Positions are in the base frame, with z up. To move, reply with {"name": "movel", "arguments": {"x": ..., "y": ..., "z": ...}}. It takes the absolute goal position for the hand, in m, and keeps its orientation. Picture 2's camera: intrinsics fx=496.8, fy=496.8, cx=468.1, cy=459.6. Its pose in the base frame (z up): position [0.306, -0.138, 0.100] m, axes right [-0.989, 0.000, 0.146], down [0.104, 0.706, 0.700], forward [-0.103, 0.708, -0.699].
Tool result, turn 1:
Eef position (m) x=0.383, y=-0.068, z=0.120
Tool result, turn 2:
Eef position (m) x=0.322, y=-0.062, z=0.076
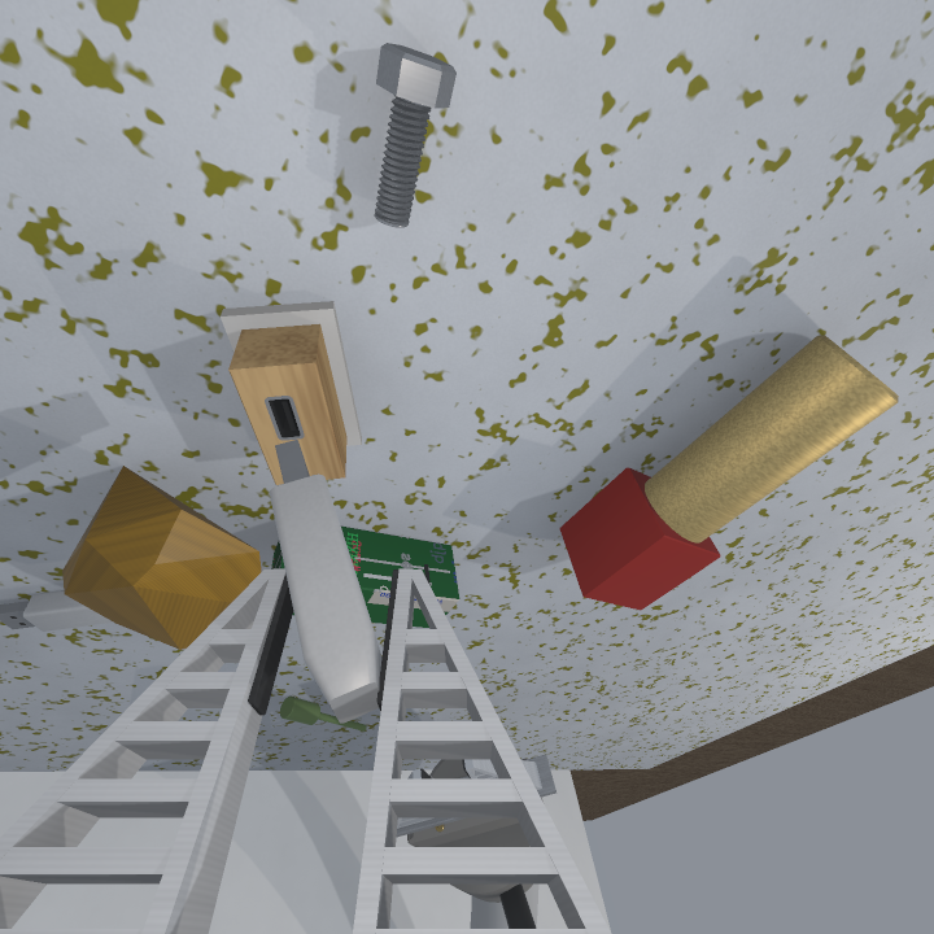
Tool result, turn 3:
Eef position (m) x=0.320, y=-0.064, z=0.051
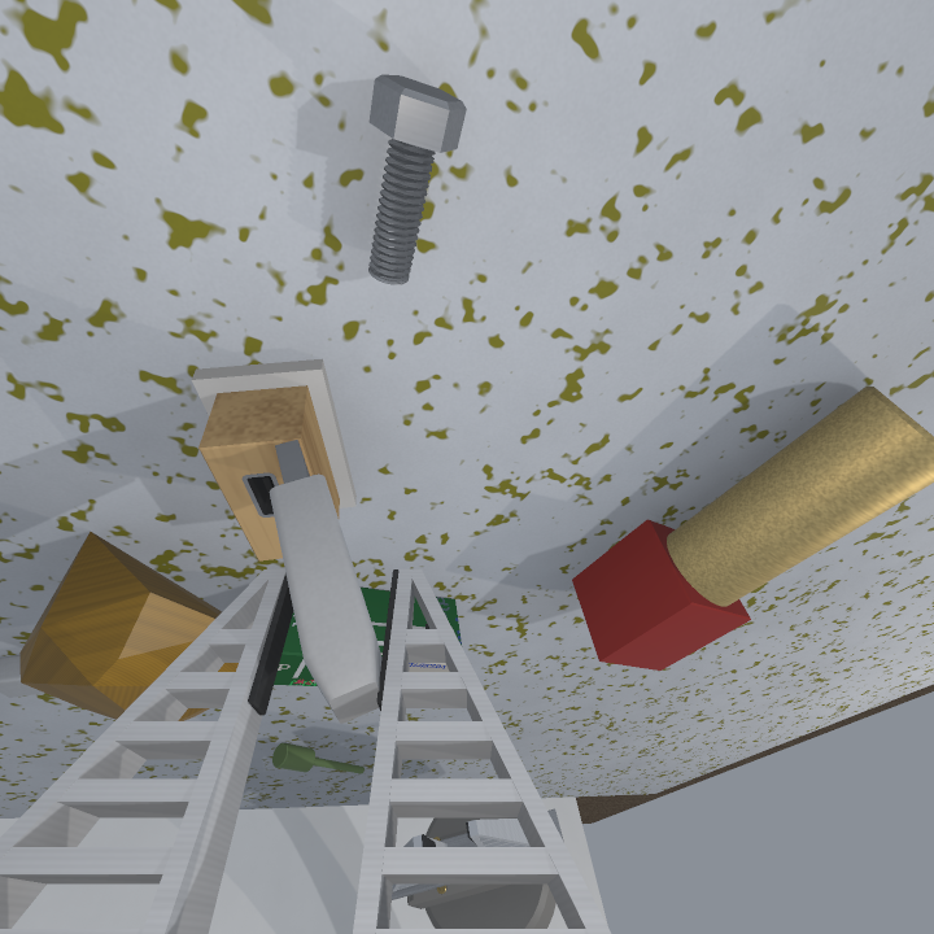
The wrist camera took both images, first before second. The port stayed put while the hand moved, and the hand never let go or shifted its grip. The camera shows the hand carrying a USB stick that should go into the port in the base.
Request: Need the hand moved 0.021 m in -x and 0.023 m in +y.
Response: {"name": "movel", "arguments": {"x": 0.299, "y": -0.041, "z": 0.051}}
